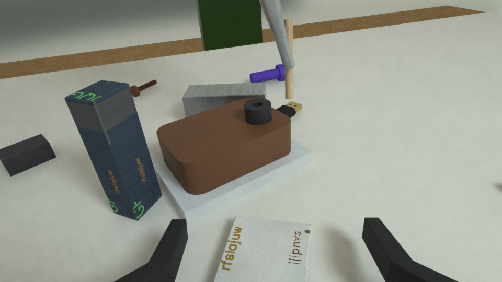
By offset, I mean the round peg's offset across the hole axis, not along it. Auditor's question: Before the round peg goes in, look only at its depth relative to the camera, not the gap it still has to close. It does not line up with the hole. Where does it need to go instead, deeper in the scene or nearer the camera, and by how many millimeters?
Nearer the camera, 3.3 mm

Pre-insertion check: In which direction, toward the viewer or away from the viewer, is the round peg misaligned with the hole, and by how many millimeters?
Away from the viewer, 3.3 mm

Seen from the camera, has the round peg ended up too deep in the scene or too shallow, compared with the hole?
Too deep

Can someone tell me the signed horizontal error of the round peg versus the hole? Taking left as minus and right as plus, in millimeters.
+20.5 mm

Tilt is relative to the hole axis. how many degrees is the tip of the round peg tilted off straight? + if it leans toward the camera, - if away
+14°

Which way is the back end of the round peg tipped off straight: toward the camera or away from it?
The back end is tipped away from the camera.
